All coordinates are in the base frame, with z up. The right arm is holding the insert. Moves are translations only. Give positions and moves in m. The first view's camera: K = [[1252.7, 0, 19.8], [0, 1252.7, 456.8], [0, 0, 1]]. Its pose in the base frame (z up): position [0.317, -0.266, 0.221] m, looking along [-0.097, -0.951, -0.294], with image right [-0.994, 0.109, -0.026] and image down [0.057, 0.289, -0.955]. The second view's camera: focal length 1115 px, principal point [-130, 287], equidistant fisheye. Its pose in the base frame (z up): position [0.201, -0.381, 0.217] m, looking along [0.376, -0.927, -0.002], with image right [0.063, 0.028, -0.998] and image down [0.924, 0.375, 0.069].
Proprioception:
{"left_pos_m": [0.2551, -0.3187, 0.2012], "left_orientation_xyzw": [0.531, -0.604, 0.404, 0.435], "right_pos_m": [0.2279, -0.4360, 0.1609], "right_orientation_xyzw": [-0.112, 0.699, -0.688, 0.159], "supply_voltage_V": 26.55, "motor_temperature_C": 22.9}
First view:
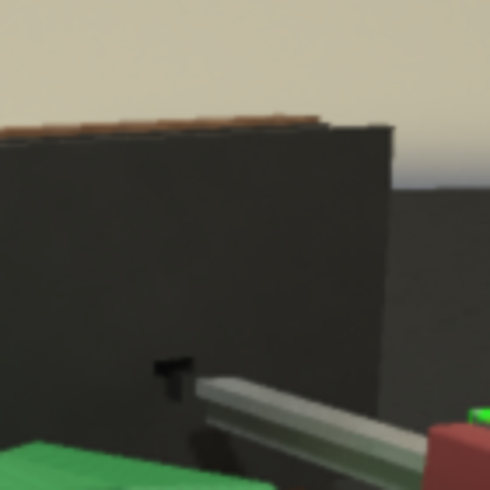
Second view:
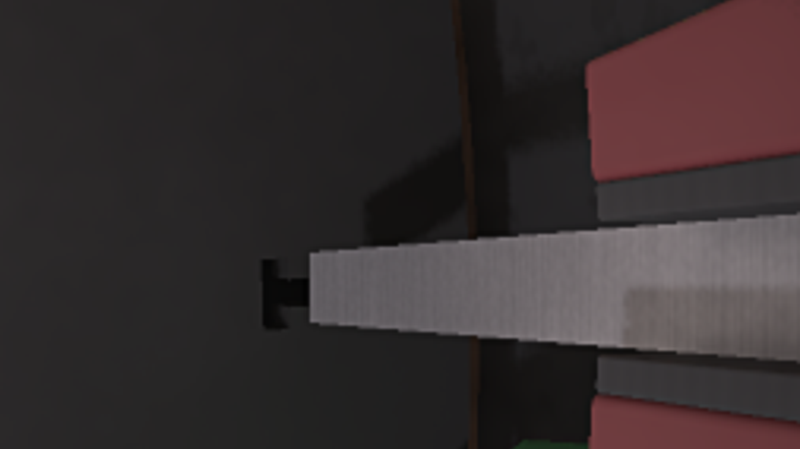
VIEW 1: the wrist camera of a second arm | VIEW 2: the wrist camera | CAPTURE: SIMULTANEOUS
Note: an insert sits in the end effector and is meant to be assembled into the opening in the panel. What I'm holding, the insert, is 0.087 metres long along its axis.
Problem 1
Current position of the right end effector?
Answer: [0.2279, -0.4360, 0.1609]
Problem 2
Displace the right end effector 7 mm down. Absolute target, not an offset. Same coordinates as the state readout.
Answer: [0.2279, -0.4360, 0.1539]
